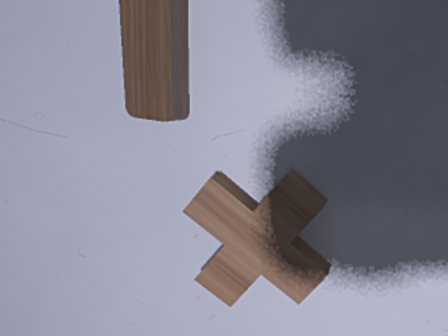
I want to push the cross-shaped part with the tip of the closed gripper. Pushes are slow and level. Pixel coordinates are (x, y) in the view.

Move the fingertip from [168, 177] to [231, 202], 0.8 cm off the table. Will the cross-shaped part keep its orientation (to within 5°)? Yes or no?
No

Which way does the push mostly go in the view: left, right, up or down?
right
